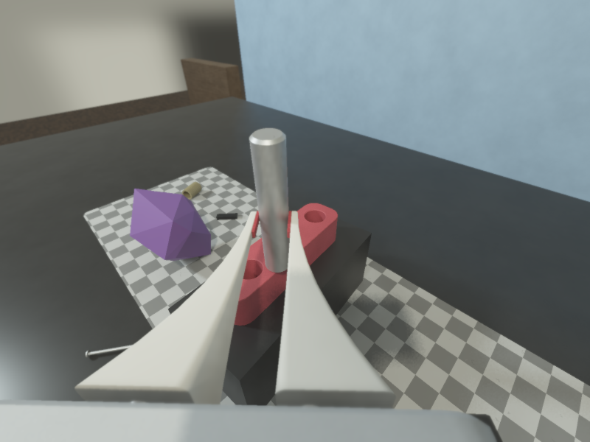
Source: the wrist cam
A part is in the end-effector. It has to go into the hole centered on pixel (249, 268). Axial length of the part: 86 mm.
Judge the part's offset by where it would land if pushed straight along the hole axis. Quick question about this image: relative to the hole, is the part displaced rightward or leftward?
It's displaced rightward.

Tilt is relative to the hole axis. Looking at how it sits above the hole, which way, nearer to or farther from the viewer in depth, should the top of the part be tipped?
Away from the viewer

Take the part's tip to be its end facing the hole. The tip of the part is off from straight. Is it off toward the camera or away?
away
